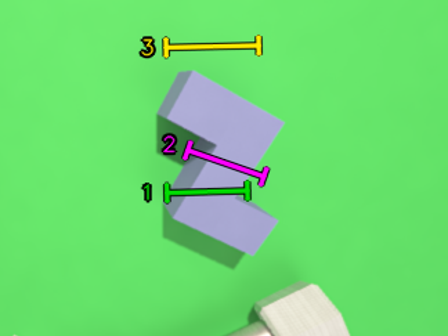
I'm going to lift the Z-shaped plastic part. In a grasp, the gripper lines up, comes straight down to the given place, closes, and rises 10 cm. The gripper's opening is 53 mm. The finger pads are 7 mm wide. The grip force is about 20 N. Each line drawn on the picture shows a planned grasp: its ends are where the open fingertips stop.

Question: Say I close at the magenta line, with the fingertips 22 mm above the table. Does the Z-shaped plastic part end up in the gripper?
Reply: Yes
